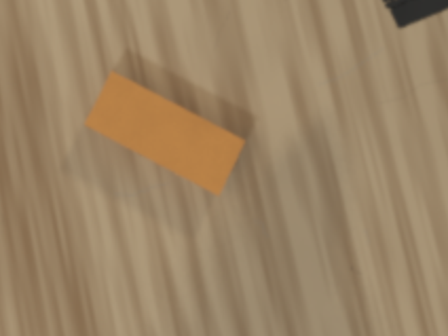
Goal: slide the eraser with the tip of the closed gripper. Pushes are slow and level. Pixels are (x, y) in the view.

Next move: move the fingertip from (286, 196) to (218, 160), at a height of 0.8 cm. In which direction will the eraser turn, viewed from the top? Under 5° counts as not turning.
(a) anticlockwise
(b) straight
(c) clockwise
b
